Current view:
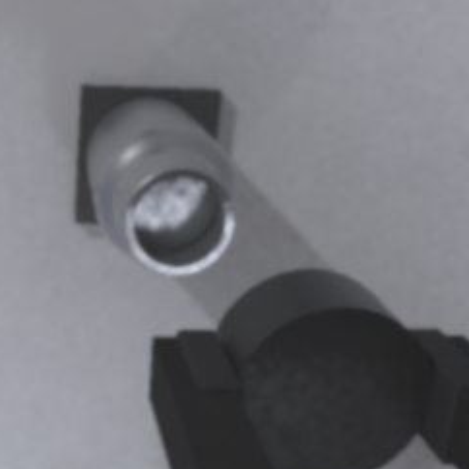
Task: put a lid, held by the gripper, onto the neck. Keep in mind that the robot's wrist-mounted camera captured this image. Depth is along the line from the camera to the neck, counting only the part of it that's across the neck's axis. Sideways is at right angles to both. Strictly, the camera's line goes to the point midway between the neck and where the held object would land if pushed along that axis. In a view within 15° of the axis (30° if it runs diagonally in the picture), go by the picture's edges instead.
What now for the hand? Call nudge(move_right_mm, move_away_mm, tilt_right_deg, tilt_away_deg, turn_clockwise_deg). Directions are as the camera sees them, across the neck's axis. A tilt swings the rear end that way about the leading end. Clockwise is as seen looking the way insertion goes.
nudge(-8.1, -12.8, -1, -3, 0)

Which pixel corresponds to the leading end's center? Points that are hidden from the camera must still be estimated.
[299, 353]

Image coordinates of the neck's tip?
[179, 223]

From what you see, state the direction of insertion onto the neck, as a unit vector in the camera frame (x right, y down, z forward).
[0.01, -0.36, 0.93]

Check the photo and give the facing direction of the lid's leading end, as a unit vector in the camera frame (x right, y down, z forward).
[-0.03, -0.39, 0.92]

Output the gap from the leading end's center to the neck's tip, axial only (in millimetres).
71.7

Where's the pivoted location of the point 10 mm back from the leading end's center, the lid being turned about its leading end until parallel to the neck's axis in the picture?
[313, 375]

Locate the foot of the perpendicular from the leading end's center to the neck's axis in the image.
[230, 322]

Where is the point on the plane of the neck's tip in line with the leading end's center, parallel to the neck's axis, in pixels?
[230, 247]
